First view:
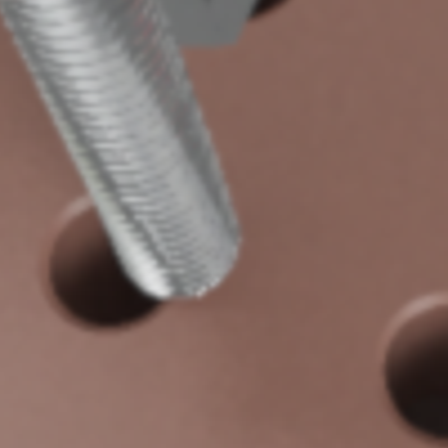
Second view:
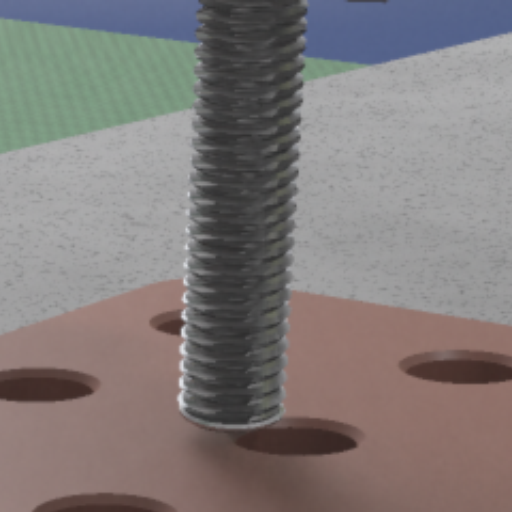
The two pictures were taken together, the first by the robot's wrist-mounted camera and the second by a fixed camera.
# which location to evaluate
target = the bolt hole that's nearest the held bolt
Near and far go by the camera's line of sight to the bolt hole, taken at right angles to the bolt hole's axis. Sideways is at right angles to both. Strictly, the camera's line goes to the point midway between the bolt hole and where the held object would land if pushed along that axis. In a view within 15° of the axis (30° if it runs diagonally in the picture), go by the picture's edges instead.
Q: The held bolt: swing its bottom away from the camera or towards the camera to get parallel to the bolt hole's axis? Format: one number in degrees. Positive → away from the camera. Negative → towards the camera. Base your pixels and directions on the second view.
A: -6.9
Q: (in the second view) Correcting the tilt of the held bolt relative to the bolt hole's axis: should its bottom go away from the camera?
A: no
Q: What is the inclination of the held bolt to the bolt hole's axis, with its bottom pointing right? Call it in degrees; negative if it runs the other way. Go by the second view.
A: -1.4
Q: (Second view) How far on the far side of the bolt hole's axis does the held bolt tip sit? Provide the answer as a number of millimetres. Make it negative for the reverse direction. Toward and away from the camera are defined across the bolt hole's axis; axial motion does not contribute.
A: 1
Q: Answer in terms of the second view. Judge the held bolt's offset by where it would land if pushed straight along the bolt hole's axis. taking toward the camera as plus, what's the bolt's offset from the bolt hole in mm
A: -1 mm
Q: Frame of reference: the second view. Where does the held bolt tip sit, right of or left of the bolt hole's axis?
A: left
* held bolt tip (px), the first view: x=182, y=245
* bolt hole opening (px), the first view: x=113, y=259
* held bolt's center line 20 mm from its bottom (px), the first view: x=145, y=153
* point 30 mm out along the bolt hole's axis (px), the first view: x=55, y=151
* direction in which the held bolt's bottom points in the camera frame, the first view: [0.05, 0.57, 0.82]
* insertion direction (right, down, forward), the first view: [0.00, 0.47, 0.88]
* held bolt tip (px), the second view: x=231, y=413
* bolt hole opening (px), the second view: x=296, y=436
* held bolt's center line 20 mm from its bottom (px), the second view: x=239, y=245
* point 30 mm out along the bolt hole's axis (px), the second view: x=305, y=171
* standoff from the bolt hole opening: 2 mm
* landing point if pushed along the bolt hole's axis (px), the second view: x=230, y=432
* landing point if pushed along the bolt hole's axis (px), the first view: x=185, y=251
